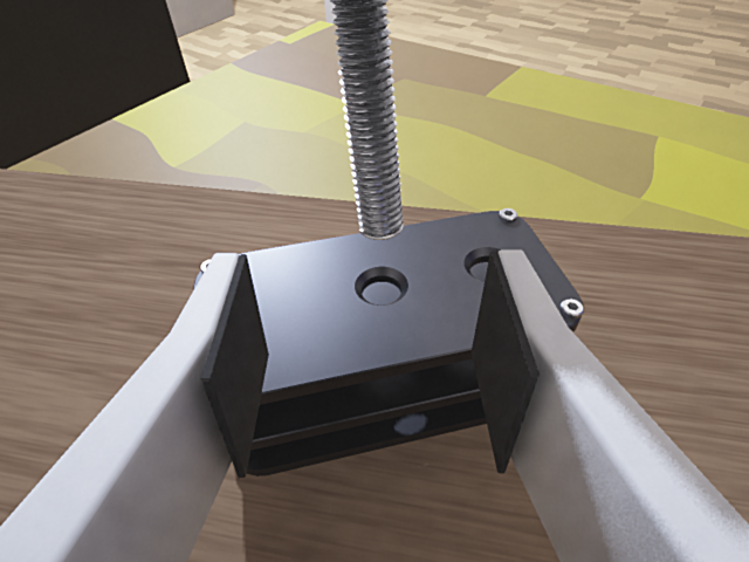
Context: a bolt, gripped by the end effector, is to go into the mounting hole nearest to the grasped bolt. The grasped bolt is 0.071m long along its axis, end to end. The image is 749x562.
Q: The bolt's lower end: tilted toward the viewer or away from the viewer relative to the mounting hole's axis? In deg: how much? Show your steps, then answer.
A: If it were straight, the bolt would be seen about 50° from end-on
It's seen about 59° from end-on
Its upper end leans 59 - 50 = 9° away from the viewer, so its lower end points toward the viewer
=> 9° toward
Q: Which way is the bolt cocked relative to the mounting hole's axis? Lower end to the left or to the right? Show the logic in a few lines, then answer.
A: Lower end at [381, 229]
50 mm back along its center line: [361, 20]
If it were straight, that would be at [376, 29]
The difference has a component of 15.3 px to the left
At about 5.03 px/mm, that's 15.3 / 5.03 = 3.0 mm
Its upper end leans asin(3.0 / 50) = 3° that way, so its lower end points to the right
=> right
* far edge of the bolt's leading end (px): [381, 218]
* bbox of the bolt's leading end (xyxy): [360, 218, 402, 240]
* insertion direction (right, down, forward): [0.03, 0.70, 0.72]
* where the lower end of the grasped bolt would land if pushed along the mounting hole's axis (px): [383, 286]
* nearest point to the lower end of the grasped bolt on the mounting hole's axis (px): [379, 227]
